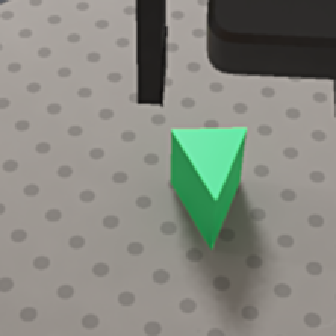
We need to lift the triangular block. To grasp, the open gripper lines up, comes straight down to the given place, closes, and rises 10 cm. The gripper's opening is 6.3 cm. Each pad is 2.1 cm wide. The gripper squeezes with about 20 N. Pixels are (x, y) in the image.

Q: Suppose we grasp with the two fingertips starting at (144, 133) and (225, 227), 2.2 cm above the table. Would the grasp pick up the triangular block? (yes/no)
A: yes
